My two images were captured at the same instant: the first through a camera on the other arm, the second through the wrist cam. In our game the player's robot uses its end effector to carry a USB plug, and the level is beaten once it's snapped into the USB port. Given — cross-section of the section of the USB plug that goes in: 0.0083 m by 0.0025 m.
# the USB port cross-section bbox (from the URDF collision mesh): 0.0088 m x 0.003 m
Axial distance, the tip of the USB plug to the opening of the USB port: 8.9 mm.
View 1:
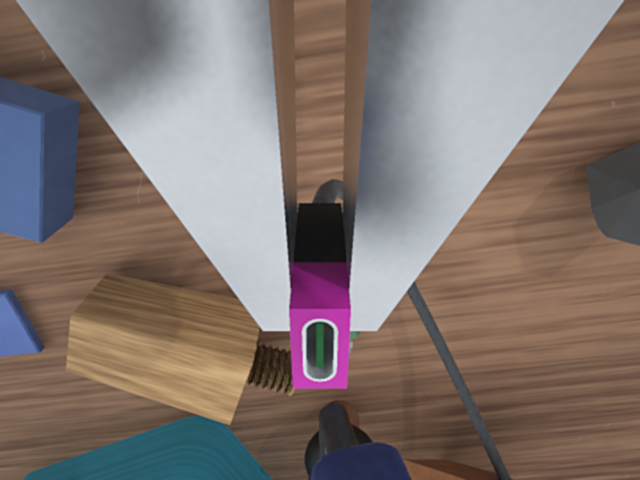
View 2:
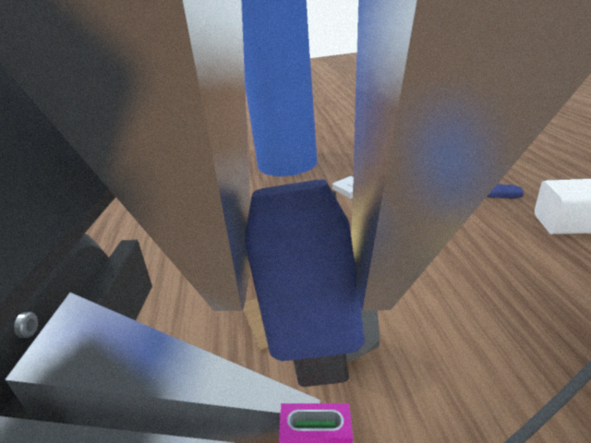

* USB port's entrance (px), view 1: x=320, y=351
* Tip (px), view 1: x=332, y=435
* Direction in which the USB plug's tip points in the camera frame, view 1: [-0.21, -0.39, 0.90]
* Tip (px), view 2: x=323, y=380
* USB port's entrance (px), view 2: x=315, y=420
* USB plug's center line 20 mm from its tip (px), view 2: x=303, y=268
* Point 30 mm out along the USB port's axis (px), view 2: x=318, y=283
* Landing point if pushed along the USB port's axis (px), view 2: x=322, y=414
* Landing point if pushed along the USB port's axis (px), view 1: x=330, y=359
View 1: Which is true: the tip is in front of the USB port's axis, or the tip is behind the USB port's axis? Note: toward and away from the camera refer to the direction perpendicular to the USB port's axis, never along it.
Behind
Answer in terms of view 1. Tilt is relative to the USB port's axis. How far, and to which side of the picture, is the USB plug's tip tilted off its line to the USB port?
12.0° to the left
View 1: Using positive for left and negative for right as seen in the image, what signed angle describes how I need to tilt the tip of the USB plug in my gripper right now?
-12.0°
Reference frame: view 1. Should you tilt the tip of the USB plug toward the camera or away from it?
toward
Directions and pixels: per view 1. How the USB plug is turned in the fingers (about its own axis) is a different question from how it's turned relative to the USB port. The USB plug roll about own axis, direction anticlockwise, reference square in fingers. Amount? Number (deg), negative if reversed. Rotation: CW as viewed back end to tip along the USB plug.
-0.8
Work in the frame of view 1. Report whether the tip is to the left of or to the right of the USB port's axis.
Right
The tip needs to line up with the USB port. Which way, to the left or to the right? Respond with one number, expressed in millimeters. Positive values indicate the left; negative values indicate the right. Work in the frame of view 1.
1.1
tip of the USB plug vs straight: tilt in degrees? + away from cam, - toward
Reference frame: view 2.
-11.4°
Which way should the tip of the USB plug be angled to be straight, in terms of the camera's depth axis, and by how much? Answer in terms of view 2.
Away from the camera, 11.4°
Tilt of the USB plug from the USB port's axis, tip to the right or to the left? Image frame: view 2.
Right
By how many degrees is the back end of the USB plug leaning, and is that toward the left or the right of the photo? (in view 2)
9.6°, toward the left.
